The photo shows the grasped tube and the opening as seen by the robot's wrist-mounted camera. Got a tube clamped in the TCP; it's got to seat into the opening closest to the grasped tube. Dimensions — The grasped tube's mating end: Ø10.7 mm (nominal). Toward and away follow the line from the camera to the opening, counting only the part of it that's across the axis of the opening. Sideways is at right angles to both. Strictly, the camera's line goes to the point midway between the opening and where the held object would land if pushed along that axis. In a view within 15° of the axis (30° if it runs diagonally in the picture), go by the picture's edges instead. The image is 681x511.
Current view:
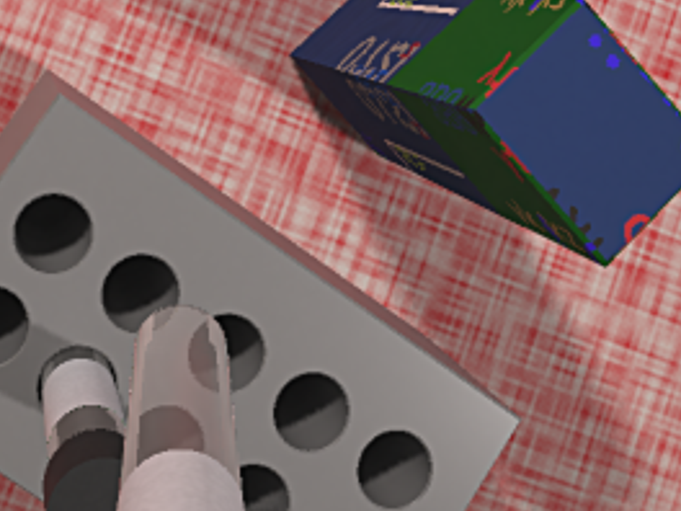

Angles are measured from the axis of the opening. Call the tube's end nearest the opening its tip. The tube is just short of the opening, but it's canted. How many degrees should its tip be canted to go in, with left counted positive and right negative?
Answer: +9.2°
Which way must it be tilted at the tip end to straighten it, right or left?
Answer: left
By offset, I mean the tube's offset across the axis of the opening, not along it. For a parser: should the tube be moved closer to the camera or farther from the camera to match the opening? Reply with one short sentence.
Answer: It should be moved farther from the camera.
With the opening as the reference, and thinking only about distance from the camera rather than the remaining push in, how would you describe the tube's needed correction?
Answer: Further from the camera
